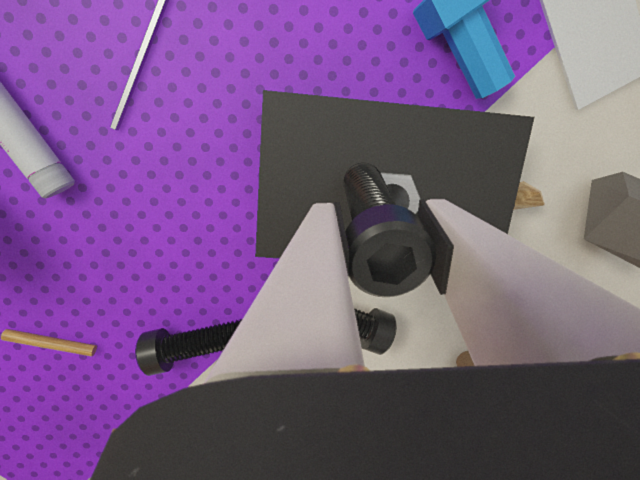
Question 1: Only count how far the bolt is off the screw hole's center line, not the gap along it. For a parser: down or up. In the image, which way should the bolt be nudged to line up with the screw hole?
down
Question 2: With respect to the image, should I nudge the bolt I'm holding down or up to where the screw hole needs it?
down
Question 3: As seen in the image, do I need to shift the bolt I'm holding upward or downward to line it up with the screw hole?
downward
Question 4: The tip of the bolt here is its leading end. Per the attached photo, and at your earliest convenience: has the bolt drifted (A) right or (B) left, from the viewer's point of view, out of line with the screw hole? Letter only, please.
B
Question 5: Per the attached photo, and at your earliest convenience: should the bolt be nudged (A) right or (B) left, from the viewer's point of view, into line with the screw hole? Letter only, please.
A
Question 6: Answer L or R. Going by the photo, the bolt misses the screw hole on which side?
L
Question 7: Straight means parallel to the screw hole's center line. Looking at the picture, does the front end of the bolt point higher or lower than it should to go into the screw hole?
higher
